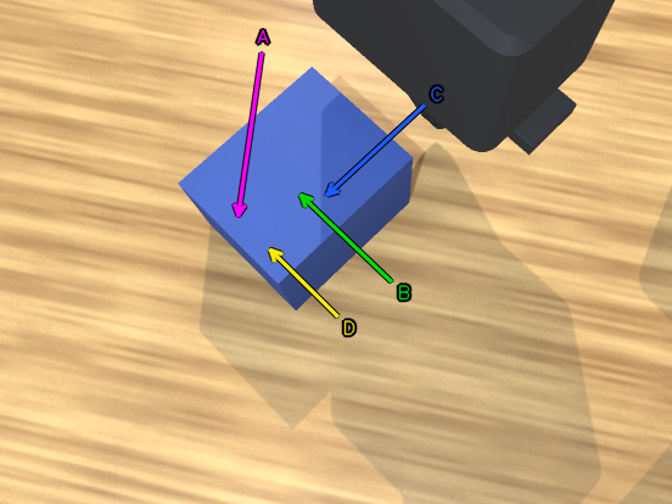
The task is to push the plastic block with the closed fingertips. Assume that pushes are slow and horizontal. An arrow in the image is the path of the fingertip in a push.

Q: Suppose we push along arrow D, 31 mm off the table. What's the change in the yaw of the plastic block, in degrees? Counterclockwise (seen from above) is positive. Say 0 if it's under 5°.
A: -23
